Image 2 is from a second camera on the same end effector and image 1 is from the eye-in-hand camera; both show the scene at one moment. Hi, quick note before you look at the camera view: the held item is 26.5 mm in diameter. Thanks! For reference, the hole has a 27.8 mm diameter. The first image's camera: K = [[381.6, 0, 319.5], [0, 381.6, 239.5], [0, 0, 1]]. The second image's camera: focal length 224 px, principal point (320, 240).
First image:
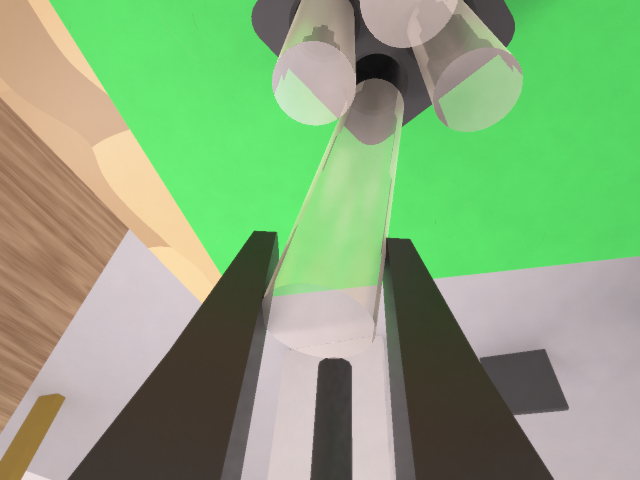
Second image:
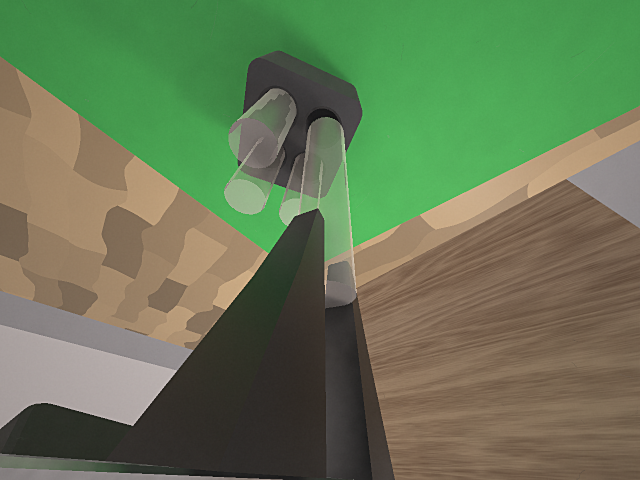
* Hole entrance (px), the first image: (375, 84)
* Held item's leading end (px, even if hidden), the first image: (374, 107)
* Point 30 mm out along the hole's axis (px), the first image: (378, 112)
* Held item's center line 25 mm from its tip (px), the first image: (368, 130)
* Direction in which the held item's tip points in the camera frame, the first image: [0.21, -0.65, 0.73]
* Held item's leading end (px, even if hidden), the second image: (325, 135)
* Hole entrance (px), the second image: (322, 128)
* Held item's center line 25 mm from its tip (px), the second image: (325, 154)
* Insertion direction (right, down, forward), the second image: [0.06, -0.69, 0.72]
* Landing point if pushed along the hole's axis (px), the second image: (326, 127)
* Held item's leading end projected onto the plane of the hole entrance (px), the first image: (373, 92)
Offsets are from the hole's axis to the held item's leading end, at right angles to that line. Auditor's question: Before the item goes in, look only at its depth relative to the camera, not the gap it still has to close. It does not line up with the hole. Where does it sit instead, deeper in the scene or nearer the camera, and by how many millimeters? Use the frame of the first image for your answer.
Deeper in the scene, 3.3 mm
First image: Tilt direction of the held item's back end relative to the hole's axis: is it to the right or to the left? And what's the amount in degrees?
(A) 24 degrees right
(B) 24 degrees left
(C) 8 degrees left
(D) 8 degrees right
C
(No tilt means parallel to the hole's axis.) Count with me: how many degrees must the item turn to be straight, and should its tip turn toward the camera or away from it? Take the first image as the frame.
4 degrees, toward the camera.
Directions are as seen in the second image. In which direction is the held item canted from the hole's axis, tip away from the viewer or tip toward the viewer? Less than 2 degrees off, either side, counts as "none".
Toward
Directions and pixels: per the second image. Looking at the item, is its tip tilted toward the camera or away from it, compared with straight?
toward
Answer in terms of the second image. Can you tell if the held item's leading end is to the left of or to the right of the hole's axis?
Right
